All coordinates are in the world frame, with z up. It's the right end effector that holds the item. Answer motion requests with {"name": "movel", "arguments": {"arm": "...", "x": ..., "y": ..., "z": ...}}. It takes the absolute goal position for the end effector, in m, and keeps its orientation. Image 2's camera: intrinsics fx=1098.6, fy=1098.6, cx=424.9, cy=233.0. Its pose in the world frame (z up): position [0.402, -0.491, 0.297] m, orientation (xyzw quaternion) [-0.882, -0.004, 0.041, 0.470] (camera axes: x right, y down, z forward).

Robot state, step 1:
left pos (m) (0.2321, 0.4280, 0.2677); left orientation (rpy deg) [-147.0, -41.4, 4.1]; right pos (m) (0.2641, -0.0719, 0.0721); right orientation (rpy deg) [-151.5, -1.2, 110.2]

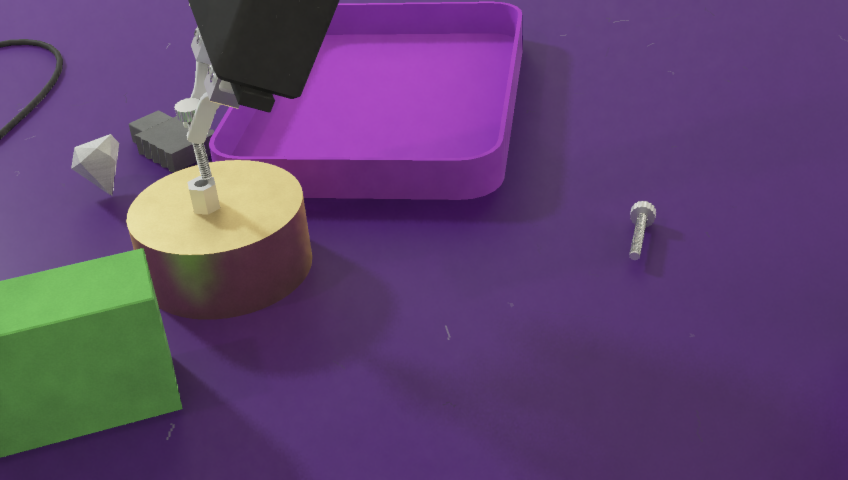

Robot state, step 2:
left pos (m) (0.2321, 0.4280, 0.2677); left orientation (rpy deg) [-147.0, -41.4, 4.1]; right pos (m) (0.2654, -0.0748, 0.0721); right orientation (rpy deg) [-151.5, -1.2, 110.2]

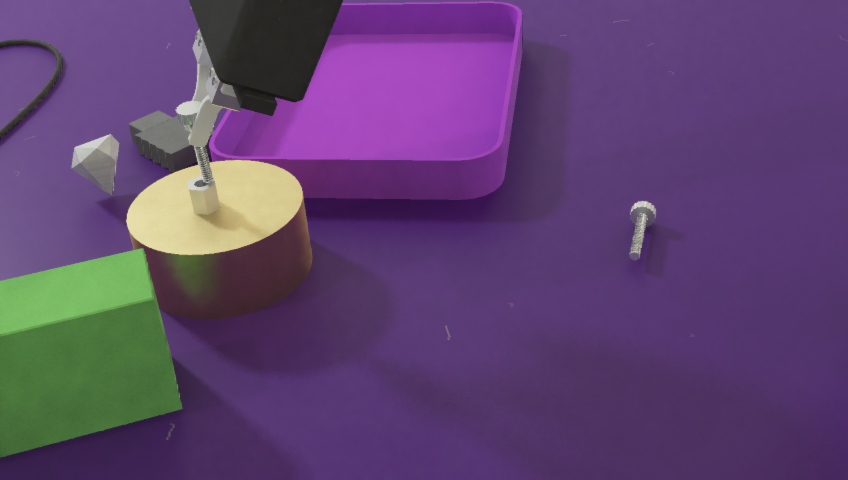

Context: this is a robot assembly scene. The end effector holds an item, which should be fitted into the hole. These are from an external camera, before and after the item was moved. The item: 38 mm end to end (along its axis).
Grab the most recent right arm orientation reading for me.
[-151.5, -1.2, 110.2]
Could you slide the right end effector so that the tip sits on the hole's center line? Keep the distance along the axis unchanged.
{"name": "movel", "arguments": {"arm": "right", "x": 0.2623, "y": -0.0759, "z": 0.0721}}
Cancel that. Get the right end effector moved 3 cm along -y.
{"name": "movel", "arguments": {"arm": "right", "x": 0.2654, "y": -0.1048, "z": 0.0721}}
